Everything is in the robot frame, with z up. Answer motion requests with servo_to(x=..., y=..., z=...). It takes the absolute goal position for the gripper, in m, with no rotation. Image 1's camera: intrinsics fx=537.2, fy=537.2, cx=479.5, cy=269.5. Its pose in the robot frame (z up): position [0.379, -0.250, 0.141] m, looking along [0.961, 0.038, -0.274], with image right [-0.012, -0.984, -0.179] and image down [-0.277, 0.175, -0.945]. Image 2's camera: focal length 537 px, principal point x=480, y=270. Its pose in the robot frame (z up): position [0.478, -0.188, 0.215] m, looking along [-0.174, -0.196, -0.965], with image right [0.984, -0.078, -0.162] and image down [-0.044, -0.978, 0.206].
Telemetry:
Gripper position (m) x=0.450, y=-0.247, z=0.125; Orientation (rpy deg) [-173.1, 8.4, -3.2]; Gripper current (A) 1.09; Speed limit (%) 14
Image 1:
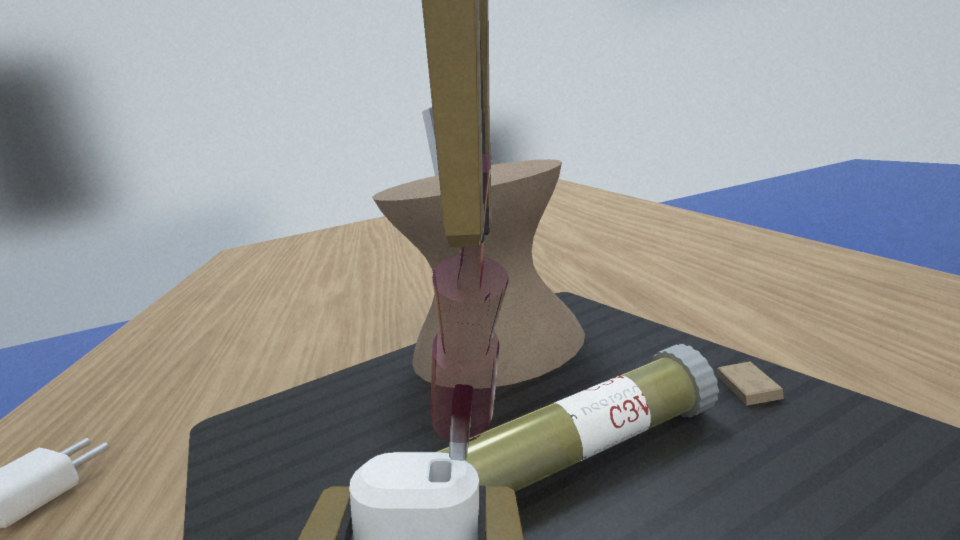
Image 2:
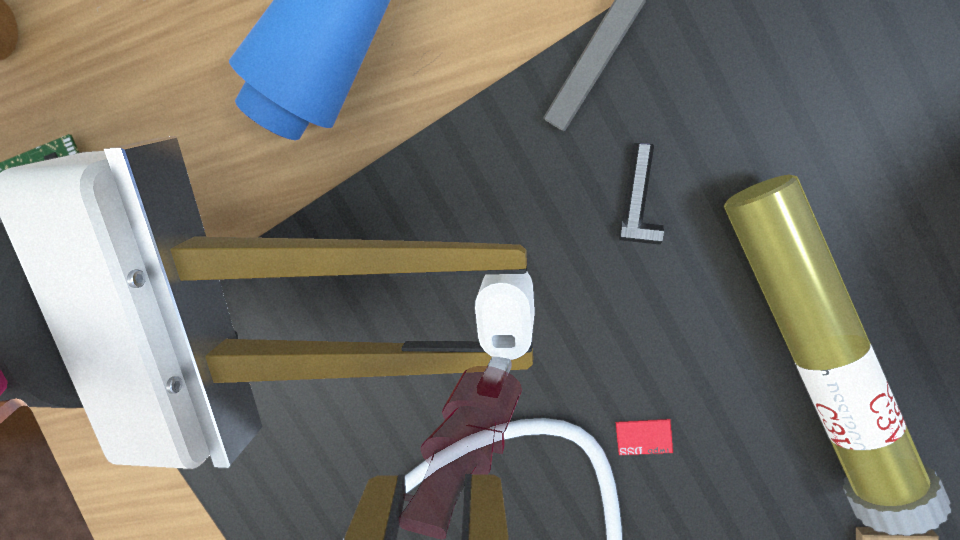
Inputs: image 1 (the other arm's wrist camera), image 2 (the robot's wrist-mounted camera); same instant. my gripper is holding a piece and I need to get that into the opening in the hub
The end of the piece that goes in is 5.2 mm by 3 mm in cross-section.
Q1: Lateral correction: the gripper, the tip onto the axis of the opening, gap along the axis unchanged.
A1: servo_to(x=0.450, y=-0.244, z=0.126)

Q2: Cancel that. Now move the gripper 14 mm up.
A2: servo_to(x=0.450, y=-0.247, z=0.139)
